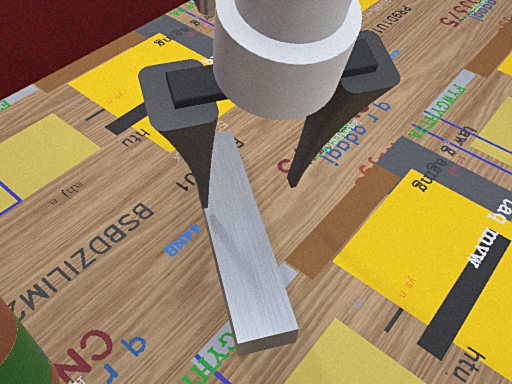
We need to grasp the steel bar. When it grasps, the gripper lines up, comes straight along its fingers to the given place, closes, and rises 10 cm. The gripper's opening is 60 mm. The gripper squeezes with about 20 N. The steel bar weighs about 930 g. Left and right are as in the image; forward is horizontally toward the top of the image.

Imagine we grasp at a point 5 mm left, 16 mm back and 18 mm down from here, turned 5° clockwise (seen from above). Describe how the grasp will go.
It's held firmly, and lifts cleanly.
